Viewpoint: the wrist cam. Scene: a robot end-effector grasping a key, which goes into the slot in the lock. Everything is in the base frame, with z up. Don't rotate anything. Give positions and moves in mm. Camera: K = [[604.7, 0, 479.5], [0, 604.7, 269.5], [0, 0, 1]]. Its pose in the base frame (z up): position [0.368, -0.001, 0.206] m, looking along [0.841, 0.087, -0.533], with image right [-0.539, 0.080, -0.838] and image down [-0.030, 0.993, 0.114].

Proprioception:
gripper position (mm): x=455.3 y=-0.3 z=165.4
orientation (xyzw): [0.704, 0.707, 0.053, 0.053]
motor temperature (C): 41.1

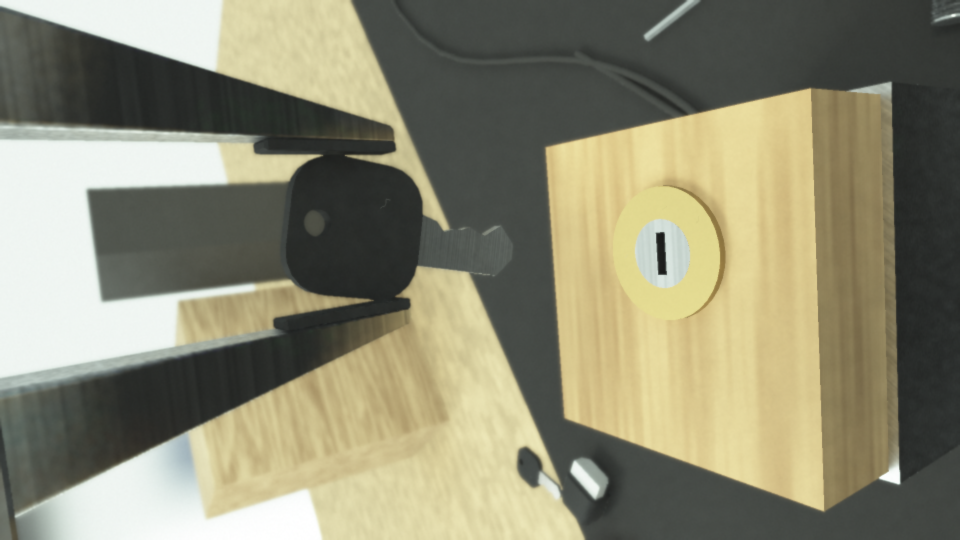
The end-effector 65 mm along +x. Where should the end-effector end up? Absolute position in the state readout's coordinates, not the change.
x=520.3 y=-0.3 z=165.4
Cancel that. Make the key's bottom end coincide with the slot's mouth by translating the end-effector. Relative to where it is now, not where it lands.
x=0.2 y=4.3 z=-40.4
